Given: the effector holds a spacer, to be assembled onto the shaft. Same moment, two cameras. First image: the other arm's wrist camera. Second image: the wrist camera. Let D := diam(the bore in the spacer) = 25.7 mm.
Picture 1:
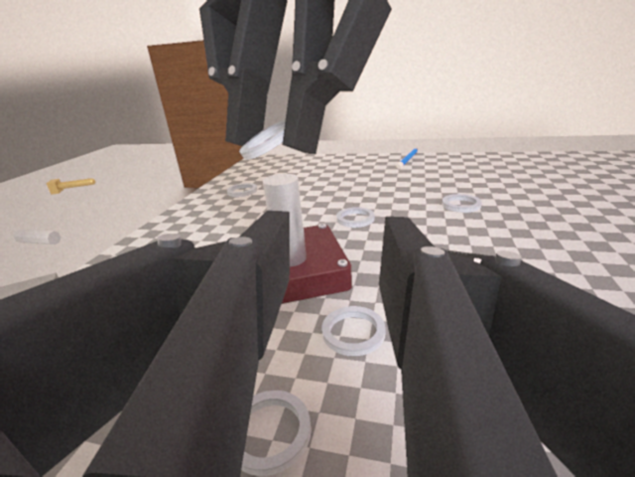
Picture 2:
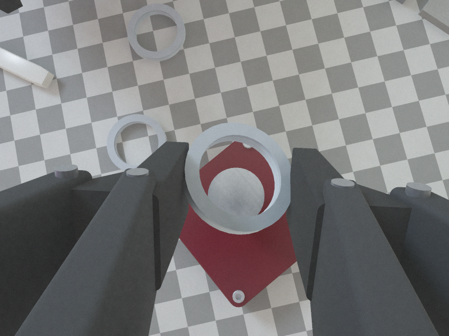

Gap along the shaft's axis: 22.7 mm
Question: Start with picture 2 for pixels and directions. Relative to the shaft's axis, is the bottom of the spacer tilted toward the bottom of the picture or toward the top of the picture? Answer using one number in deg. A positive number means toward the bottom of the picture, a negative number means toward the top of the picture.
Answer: +14.4
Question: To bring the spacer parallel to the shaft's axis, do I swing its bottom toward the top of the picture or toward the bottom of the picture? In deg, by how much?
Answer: Up, 14.4°
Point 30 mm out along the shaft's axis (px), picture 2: [235, 192]
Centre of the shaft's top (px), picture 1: [280, 179]
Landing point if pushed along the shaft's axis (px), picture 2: [236, 183]
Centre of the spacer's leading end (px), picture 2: [236, 179]
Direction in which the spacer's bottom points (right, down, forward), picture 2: [-0.30, 0.35, 0.89]
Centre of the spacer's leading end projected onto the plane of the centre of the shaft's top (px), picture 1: [275, 181]
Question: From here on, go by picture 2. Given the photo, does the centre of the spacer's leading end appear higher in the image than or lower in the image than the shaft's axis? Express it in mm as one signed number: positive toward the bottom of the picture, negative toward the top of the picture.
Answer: -4.4
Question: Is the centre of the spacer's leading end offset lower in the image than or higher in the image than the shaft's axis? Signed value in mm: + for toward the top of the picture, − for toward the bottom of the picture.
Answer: +4.4
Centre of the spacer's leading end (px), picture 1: [270, 142]
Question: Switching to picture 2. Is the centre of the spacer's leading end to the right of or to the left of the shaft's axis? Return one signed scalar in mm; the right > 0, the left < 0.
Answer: +0.2
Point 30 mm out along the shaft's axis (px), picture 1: [273, 127]
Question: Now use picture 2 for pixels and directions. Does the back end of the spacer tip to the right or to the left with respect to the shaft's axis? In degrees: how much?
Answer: Right, 19.6°
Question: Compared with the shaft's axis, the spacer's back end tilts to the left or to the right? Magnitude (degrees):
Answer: Right, 19.6°
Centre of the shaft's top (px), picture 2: [236, 195]
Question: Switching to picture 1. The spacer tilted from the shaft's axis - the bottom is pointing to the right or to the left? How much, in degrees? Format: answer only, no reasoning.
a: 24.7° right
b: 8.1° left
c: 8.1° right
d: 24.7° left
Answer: a
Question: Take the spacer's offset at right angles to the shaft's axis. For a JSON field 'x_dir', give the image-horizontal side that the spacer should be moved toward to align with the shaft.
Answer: right
